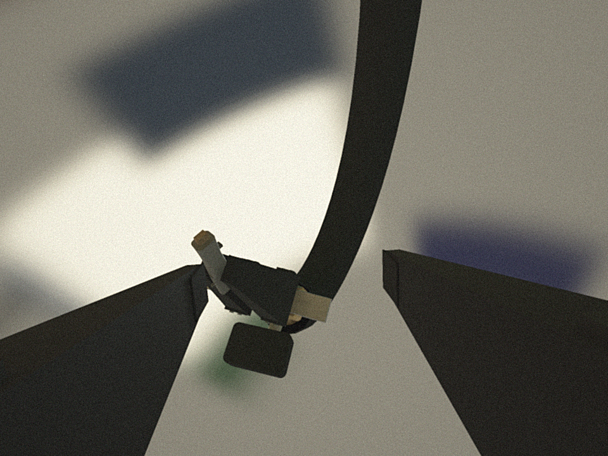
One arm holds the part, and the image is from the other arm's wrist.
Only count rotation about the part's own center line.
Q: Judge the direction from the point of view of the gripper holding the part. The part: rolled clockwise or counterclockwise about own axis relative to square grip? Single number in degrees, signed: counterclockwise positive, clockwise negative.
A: 22

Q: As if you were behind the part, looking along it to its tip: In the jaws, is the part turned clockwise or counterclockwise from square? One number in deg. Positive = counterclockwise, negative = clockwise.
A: 22

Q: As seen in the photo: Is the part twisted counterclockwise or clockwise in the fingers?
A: Clockwise
